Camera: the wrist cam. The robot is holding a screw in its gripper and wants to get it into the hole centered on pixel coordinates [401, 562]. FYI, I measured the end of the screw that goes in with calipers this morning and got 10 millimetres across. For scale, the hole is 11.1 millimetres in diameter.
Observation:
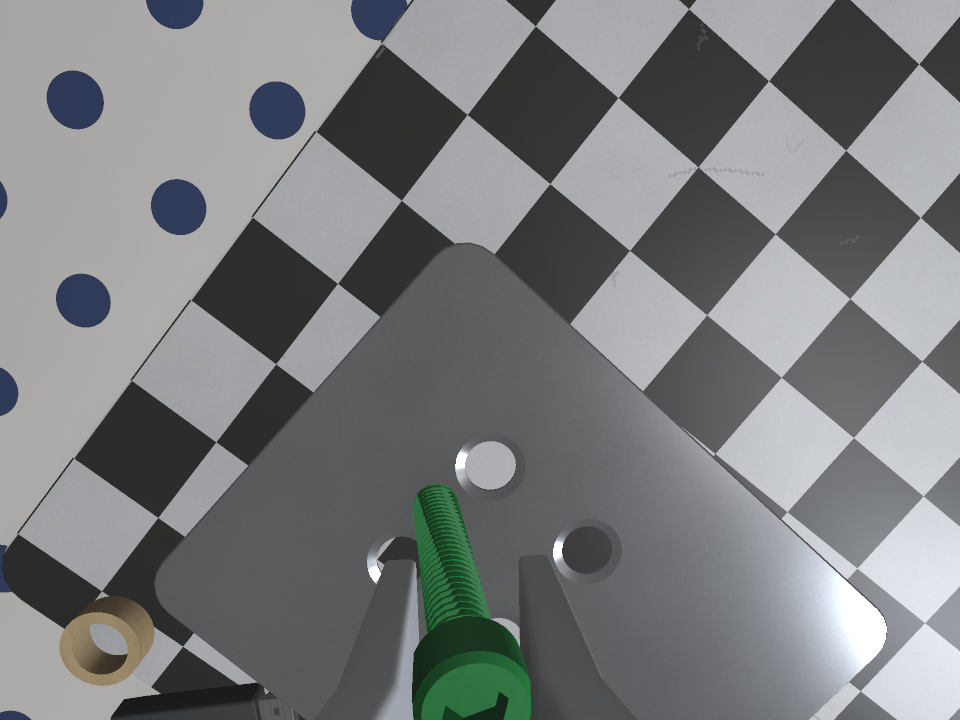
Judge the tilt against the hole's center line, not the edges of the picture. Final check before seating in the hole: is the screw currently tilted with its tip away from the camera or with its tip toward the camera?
It is tilted with its tip 2° toward the camera.
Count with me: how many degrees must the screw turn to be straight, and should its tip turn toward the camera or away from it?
2 degrees, away from the camera.
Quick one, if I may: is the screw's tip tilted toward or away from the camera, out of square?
Toward
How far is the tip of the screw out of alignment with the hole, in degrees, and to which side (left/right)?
7 degrees, left
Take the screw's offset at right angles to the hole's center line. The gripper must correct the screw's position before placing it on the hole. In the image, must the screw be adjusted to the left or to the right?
To the left
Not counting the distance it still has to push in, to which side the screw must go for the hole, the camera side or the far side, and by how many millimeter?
To the far side, 14.8 mm.
